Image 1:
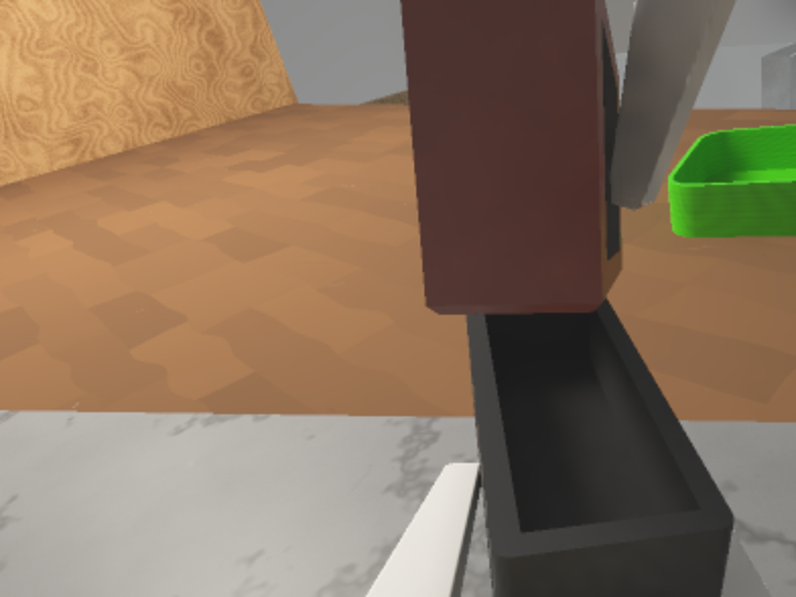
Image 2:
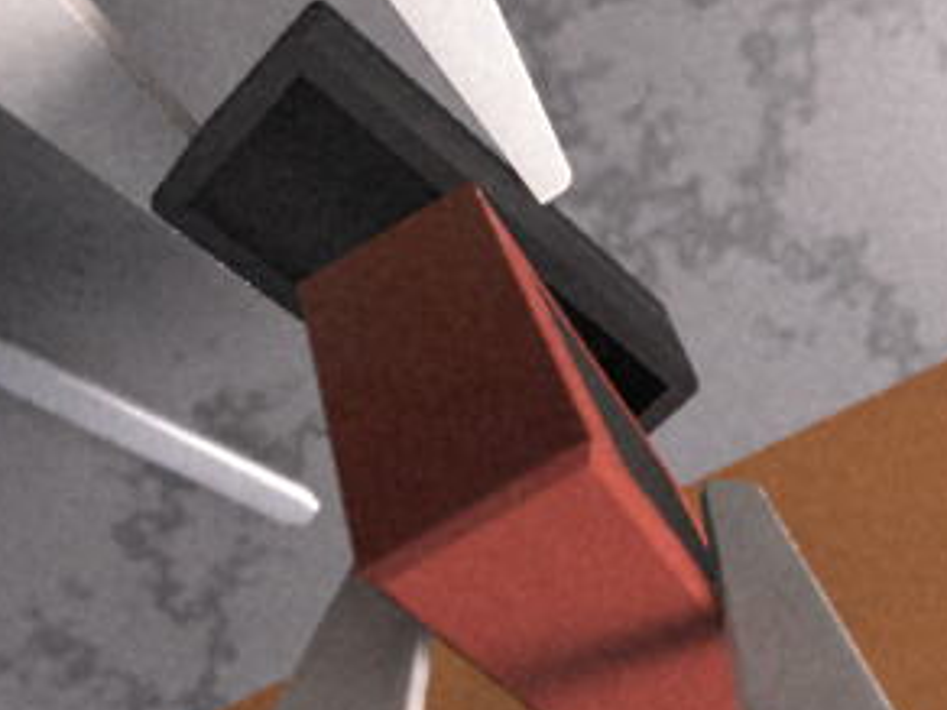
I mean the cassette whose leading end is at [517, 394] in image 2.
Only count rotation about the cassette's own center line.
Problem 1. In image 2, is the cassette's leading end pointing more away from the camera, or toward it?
away

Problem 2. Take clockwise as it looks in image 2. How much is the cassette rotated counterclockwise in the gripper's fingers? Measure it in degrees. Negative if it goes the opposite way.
24

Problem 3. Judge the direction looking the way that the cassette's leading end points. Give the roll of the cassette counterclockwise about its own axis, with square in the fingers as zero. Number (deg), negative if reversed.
24
